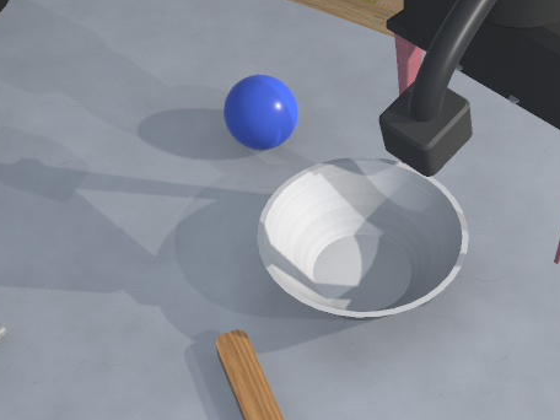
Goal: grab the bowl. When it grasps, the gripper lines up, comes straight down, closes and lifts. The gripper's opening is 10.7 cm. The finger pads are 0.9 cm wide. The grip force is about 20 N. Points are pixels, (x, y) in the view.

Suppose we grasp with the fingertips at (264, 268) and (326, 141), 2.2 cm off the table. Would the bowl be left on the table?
Yes
